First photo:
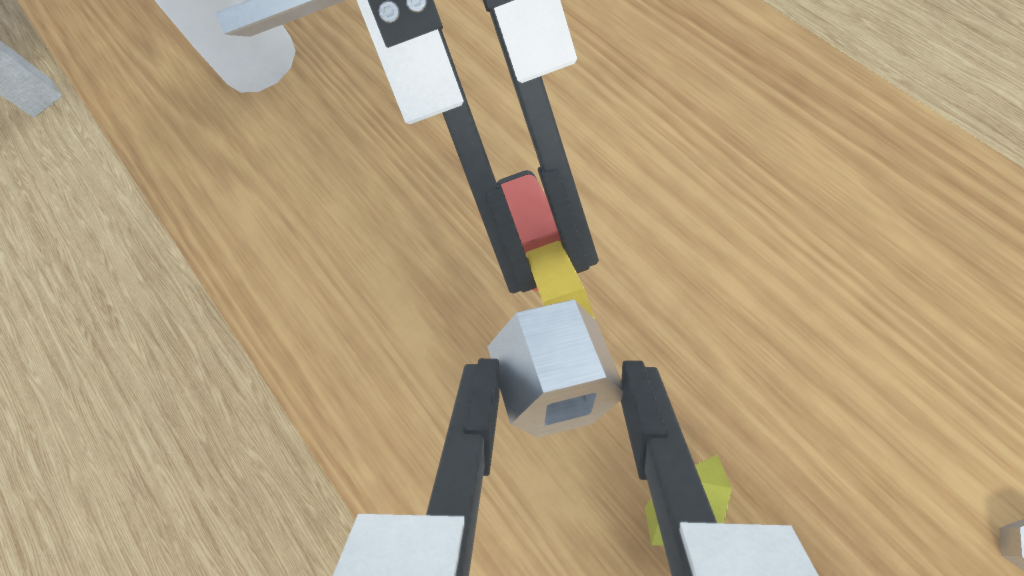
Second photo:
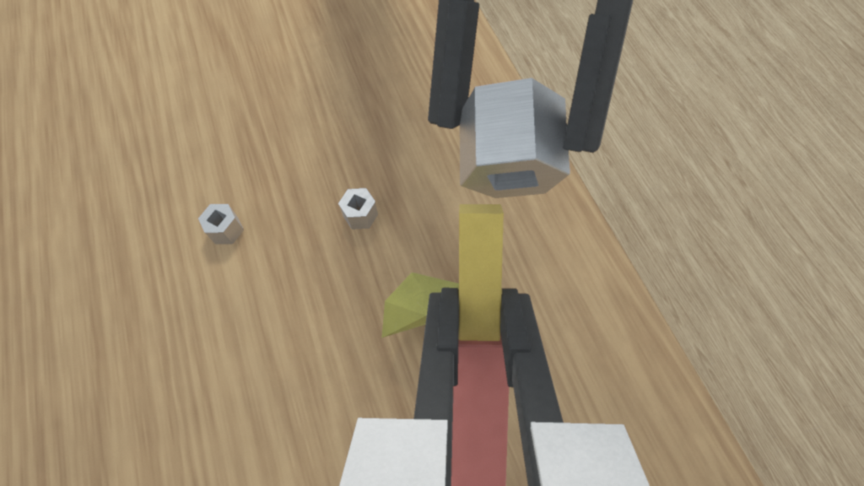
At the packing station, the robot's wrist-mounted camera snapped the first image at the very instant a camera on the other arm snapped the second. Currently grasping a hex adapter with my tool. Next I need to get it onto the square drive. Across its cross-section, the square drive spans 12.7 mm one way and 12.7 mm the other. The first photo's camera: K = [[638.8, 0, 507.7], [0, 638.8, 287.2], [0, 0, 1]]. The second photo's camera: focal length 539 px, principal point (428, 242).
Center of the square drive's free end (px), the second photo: (480, 208)
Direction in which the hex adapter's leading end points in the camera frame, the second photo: [-0.01, 0.97, -0.26]
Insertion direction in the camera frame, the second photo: [0.01, 0.96, 0.28]
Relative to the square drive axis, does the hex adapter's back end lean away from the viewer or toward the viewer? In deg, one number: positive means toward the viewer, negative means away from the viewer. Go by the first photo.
-31
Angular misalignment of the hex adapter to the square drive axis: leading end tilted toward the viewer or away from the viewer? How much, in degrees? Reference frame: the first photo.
31° toward
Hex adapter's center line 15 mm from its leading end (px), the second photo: (511, 133)
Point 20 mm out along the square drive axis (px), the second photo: (481, 140)
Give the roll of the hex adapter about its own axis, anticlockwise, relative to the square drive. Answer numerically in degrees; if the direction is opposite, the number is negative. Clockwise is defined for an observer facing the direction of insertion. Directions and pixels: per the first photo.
-14
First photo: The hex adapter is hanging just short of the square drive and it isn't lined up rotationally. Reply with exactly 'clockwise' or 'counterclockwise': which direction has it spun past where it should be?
clockwise
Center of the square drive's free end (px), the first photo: (569, 313)
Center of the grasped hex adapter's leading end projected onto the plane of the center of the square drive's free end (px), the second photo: (512, 210)
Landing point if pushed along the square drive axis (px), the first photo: (538, 318)
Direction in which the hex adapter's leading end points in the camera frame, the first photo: [-0.27, -0.79, 0.56]
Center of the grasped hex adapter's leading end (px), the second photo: (513, 180)
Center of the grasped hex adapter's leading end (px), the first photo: (542, 332)
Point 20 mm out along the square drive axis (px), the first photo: (584, 347)
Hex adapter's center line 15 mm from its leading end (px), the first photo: (559, 379)
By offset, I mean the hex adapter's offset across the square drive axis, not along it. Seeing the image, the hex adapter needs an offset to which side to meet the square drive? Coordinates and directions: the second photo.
The left
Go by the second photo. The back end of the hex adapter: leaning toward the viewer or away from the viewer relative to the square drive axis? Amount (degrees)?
31° away
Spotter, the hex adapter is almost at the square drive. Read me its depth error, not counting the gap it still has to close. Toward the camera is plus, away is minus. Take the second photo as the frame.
+1 mm
